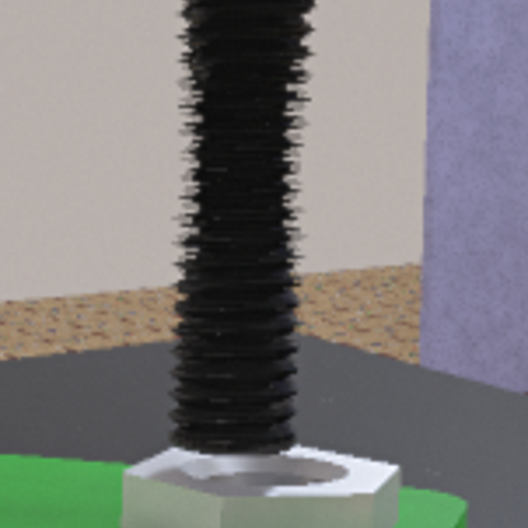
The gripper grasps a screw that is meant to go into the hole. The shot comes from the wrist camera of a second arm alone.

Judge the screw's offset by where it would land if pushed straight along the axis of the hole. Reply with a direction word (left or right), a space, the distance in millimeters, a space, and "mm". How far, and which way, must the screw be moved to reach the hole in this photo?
right 4 mm

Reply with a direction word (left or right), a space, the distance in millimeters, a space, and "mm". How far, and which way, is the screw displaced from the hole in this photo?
left 4 mm

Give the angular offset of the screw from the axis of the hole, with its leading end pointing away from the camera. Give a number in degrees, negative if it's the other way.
2

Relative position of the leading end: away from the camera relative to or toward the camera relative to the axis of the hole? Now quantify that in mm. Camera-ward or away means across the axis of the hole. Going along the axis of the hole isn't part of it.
Unclear from this view: probably between 7 mm toward and 3 mm away. I'd look again from closer, or from another side.

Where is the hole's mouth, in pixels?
(264, 469)

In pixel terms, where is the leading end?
(232, 443)

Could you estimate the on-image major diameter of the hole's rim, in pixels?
136 px

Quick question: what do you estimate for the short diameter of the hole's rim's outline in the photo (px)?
26 px

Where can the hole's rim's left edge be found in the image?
(196, 467)

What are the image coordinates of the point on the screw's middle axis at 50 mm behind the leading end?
(247, 10)

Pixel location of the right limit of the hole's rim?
(332, 471)

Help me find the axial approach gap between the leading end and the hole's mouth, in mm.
3 mm

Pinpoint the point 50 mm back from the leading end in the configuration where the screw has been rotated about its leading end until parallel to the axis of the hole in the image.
(243, 12)

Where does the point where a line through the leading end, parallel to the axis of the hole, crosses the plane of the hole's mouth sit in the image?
(232, 469)

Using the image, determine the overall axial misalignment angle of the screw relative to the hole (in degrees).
2°
